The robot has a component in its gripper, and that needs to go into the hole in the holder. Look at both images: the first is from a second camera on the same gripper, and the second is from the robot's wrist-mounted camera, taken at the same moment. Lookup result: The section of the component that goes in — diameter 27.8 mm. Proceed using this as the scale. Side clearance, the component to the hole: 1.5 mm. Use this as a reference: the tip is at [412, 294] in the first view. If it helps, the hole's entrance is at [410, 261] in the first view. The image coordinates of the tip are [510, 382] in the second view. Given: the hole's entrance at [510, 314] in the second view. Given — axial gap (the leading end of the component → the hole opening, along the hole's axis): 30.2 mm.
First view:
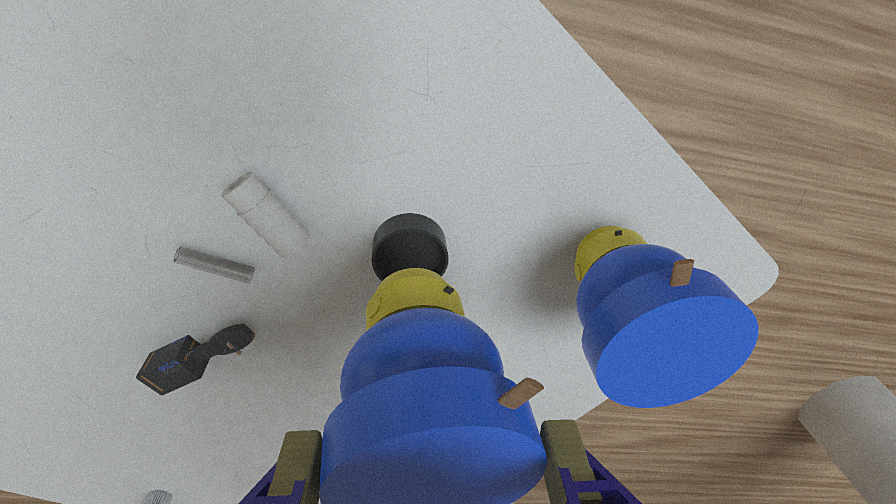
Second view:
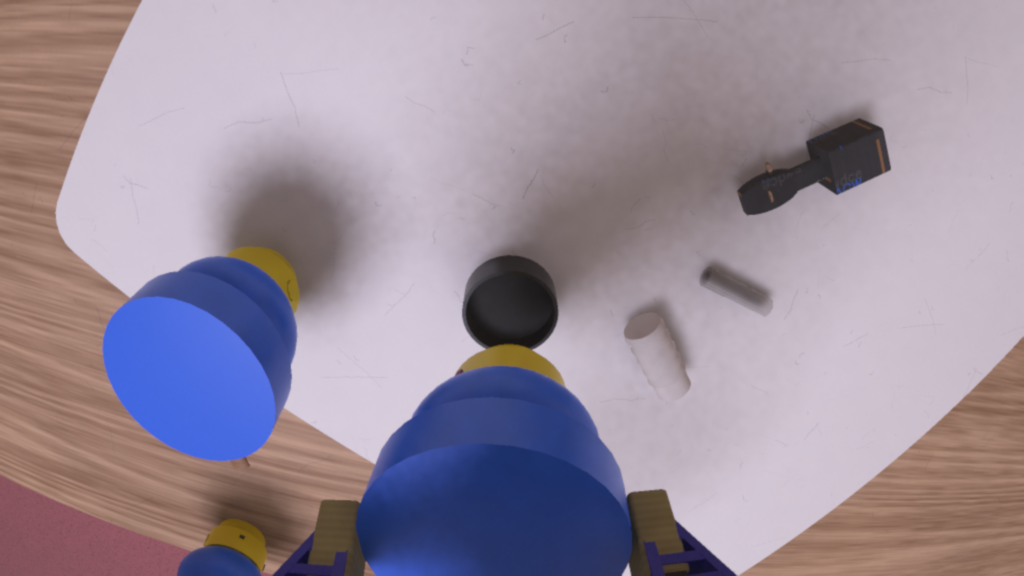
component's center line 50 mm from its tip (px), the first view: [428, 418]
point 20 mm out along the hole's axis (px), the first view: [411, 290]
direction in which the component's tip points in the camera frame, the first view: [-0.15, -0.64, 0.75]
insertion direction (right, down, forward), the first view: [-0.09, -0.57, 0.81]
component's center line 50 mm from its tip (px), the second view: [498, 492]
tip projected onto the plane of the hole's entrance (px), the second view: [509, 331]
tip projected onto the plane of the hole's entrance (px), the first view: [410, 248]
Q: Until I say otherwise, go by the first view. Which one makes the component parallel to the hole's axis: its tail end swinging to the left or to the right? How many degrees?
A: left, 3.3°
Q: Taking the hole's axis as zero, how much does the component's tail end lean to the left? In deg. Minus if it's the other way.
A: -3.3
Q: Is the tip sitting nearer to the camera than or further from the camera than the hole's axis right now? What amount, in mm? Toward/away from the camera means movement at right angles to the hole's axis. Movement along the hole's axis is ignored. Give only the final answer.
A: nearer, 7 mm
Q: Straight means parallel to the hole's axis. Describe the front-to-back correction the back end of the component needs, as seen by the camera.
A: Leaning toward the camera
